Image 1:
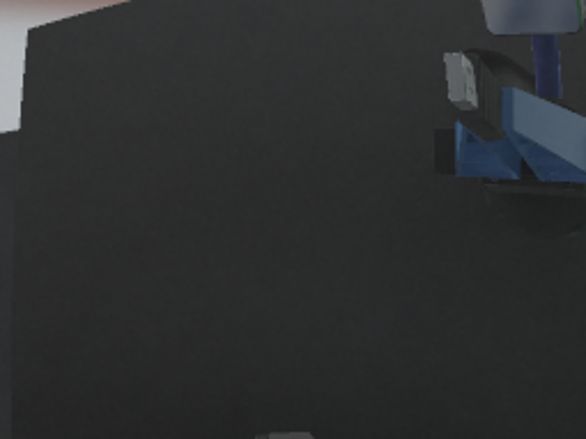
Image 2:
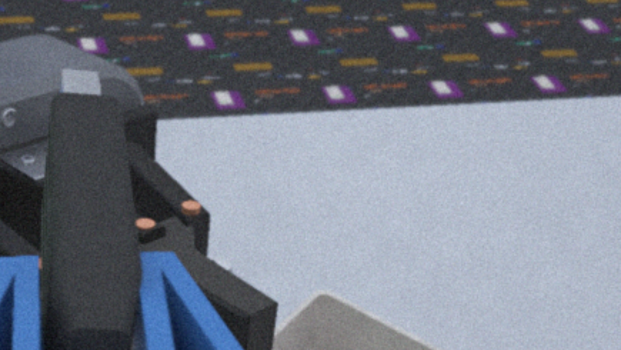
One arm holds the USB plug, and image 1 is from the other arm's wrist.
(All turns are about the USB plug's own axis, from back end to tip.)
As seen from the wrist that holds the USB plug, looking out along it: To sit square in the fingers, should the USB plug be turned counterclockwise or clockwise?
counterclockwise
